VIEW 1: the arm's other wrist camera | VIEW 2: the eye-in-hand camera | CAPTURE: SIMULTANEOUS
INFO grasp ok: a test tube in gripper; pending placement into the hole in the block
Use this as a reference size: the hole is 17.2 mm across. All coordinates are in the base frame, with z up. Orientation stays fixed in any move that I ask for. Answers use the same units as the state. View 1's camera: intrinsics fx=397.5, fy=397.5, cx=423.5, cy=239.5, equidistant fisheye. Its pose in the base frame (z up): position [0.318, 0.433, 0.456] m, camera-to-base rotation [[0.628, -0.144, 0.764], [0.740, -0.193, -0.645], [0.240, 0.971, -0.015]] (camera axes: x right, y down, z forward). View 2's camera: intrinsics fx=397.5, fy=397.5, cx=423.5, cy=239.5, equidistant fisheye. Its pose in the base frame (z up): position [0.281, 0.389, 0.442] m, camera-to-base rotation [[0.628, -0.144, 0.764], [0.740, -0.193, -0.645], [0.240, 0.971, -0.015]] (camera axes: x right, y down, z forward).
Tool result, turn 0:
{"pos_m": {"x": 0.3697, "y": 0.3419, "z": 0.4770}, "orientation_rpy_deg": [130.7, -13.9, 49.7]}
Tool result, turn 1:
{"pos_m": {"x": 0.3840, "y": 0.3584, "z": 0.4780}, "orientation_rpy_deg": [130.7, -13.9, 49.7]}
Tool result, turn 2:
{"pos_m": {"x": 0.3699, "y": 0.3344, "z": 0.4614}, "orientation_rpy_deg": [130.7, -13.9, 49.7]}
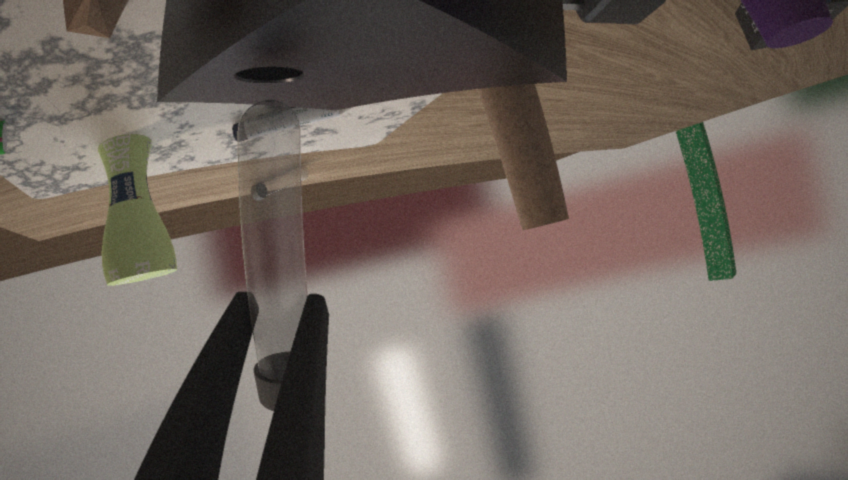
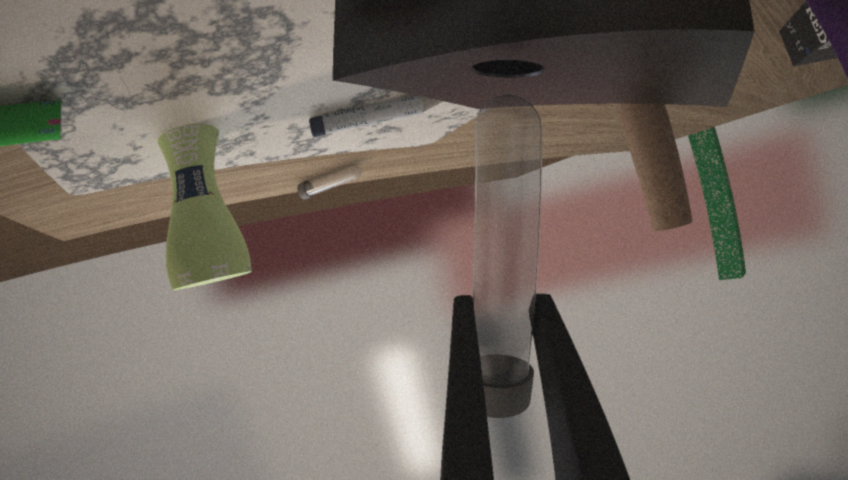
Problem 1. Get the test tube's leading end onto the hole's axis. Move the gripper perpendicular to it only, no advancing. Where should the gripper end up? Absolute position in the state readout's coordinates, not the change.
{"x": 0.3697, "y": 0.3345, "z": 0.4614}

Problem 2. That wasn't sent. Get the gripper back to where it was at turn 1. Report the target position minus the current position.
{"x": 0.0141, "y": 0.0240, "z": 0.0166}
